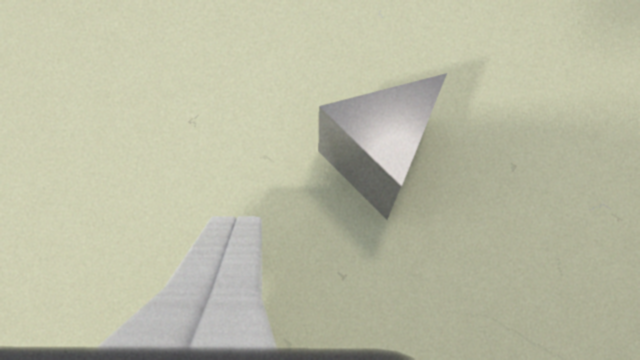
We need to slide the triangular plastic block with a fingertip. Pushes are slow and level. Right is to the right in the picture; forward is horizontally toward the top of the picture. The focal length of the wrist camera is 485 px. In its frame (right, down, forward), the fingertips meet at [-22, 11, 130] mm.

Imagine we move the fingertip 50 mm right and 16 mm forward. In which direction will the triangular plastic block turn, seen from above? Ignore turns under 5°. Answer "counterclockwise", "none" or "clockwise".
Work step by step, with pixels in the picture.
The push goes from [237, 222] to [419, 170].
In the picture, it goes mostly right.
The center of mass is at [383, 142].
The push's line passes below the center of mass.
Pushing right, below the center of mass, turns it counterclockwise.
Answer: counterclockwise
